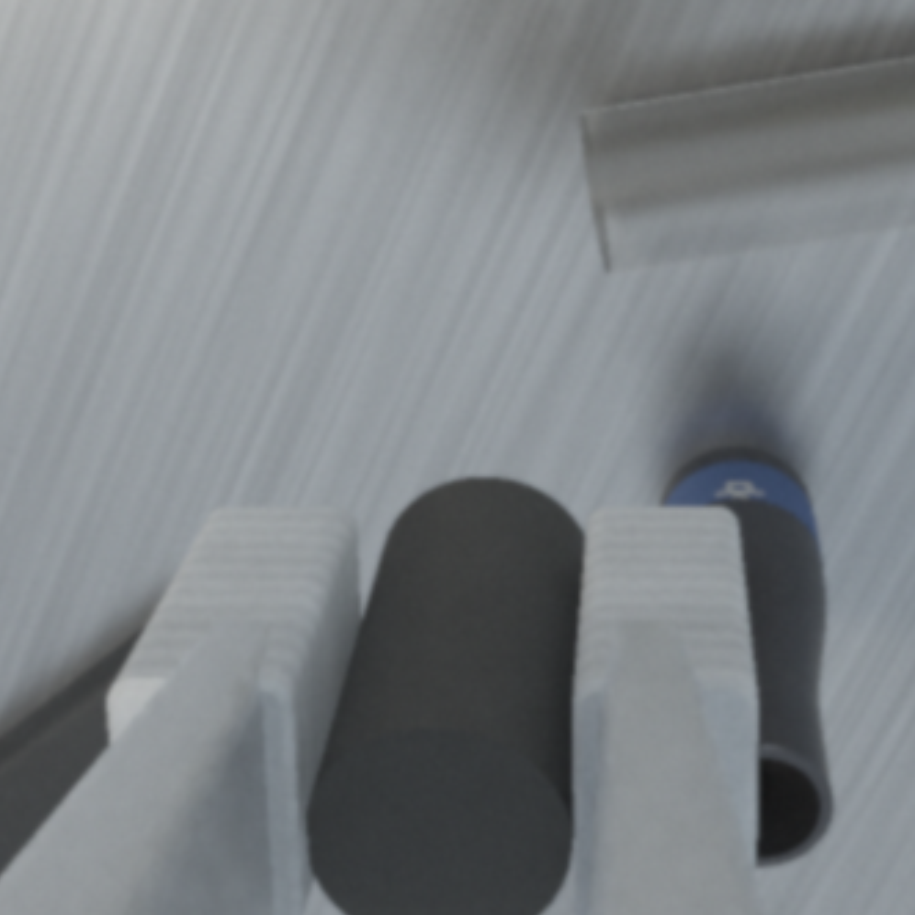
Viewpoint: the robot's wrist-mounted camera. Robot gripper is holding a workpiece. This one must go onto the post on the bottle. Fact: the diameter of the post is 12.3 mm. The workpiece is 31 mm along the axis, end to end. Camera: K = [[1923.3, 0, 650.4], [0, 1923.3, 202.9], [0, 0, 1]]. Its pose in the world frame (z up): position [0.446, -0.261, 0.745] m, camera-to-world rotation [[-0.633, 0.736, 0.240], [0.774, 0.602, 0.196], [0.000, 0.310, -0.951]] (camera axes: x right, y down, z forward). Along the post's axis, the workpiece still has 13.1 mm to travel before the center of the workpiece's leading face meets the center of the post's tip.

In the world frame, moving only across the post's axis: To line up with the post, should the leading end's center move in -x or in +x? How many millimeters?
+x, 10 mm
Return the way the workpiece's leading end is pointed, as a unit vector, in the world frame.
[-0.03, -0.01, -1.00]
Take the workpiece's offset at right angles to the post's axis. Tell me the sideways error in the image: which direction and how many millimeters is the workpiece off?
Left, 22 mm
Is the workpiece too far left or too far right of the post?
left
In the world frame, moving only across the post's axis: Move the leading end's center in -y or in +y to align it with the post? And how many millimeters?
+y, 36 mm
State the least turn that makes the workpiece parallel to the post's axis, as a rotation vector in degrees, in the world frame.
[0, -2, 0]
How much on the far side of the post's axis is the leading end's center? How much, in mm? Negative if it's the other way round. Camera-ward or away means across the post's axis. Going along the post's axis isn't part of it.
-30
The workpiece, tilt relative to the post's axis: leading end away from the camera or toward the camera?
toward
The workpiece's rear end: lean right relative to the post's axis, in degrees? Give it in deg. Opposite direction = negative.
-1
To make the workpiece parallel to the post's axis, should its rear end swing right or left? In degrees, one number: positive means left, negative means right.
-1
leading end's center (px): (488, 569)
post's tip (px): (762, 808)
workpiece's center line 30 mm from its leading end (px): (439, 833)
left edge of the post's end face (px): (690, 807)
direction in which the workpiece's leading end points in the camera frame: [0.02, -0.34, 0.94]
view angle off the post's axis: 36°
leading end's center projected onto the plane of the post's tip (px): (501, 489)
